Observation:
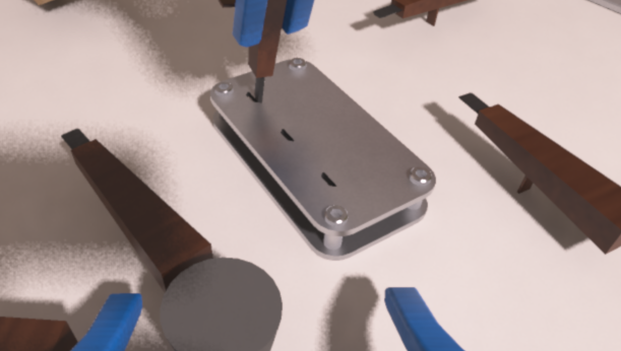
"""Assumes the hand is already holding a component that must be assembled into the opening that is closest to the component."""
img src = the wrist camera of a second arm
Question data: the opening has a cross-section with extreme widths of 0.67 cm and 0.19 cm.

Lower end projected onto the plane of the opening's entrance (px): (257, 99)

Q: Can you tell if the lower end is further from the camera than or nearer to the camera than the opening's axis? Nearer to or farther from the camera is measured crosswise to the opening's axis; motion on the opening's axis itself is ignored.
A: Nearer

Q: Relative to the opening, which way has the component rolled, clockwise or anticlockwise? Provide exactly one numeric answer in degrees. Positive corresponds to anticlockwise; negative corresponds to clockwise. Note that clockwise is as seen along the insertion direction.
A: -11

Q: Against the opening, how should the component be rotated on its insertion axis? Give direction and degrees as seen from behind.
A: Anticlockwise 11°

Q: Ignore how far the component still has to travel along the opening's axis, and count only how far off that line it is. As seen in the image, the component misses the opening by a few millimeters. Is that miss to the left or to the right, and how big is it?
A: To the right, 2.1 mm
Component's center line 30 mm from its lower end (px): (265, 12)
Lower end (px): (257, 99)
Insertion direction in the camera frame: [-0.01, 0.68, 0.73]
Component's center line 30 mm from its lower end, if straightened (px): (255, 15)
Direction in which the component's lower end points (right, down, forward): [-0.11, 0.72, 0.69]

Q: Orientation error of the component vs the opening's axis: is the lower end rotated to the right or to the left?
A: Left
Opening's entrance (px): (251, 97)

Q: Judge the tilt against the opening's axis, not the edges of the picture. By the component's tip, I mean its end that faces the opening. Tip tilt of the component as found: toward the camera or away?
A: As found, the tip is tilted 3° toward the camera.
